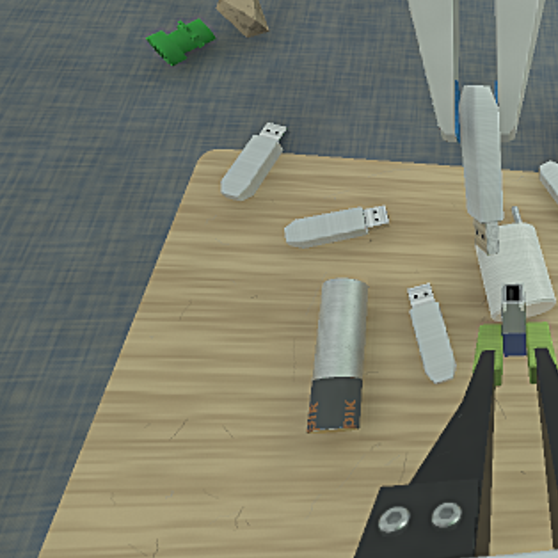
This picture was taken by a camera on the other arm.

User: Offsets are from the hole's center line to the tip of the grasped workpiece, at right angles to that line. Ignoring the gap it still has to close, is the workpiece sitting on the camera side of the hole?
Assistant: Yes
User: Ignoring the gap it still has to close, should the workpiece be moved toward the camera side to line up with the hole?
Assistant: No
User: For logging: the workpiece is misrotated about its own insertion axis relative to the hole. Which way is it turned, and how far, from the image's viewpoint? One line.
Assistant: counterclockwise 24.3 degrees
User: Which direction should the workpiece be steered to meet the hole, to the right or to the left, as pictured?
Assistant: It should be steered to the right.
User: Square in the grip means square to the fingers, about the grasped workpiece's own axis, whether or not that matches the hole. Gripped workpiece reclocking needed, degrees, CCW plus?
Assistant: -24.3°
